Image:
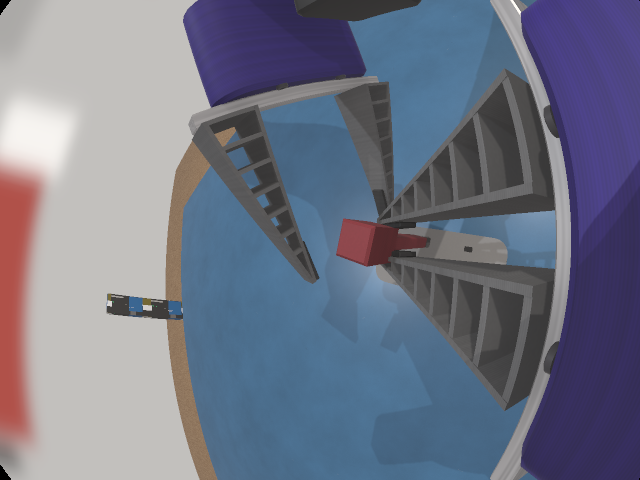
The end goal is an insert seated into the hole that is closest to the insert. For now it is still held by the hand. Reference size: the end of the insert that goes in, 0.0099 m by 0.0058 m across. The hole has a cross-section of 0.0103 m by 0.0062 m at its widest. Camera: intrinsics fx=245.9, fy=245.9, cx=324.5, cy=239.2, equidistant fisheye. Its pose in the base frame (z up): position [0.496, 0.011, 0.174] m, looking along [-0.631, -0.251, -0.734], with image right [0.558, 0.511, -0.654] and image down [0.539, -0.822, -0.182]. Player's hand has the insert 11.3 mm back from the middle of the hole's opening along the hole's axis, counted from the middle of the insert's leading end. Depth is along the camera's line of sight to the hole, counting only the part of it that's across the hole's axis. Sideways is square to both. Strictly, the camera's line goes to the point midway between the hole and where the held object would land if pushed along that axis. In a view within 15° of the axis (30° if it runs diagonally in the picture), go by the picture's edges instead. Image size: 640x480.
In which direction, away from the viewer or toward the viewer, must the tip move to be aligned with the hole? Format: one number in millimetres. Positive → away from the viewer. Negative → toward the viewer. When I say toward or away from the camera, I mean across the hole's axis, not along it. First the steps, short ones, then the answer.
Tip at x=418, y=240, hole at x=421, y=241
Gap along the axis ≈ 11.3 mm
Pushed straight in, it lands at x=424, y=244
Its miss has a component of 3.6 px toward the viewer
Scale that way ≈ 1.48 px/mm
Offset = 3.6 / 1.48 = 2.4 mm
Answer: 2.4
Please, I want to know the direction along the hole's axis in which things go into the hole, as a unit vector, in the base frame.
[0.00, 0.00, -1.00]
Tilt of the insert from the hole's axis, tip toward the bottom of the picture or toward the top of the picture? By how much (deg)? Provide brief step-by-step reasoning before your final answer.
Tip at x=418, y=240
50 mm back along its center line: x=377, y=241
If it were straight, that would be at x=377, y=219
The difference has a component of 19.7 px toward the bottom of the picture
At about 2.47 px/mm, that's 19.7 / 2.47 = 8.0 mm
Its tail end leans asin(8.0 / 50) = 9° that way, so its tip points toward the top of the picture
Answer: 9° up
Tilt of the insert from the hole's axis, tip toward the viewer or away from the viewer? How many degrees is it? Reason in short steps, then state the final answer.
Tip at x=418, y=240
50 mm back along its center line: x=377, y=241
If it were straight, that would be at x=377, y=219
The difference has a component of 9.1 px toward the viewer
At about 2.09 px/mm, that's 9.1 / 2.09 = 4.4 mm
Its tail end leans asin(4.4 / 50) = 5° that way, so its tip points away from the viewer
Answer: 5° away
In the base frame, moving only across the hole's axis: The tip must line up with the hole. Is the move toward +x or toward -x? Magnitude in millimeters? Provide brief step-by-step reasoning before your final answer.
Move toward the bottom of the picture ≈ -0.7 mm, along [0.12, -0.99, 0.00]
Move away from the viewer ≈ 2.5 mm, along [-0.99, -0.12, 0.00]
x: -0.7 × 0.12 + 2.5 × -0.99 = -2.6 mm
Answer: 2.6 mm -x
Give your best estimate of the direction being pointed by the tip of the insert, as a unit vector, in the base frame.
[-0.11, 0.15, -0.98]
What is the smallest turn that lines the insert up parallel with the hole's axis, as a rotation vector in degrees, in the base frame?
[-9, -6, 0]
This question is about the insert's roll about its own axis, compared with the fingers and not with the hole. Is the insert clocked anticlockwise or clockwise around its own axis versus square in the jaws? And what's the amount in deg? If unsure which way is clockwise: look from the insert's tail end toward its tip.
14° clockwise
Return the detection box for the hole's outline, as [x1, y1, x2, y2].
[413, 235, 430, 247]
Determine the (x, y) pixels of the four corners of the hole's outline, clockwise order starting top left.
x=415, y=235, x=430, y=237, x=428, y=247, x=413, y=244
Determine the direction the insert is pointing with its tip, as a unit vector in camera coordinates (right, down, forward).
[0.66, 0.00, 0.75]
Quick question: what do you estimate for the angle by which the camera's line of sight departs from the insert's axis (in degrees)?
19
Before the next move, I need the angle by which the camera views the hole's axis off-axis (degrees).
22
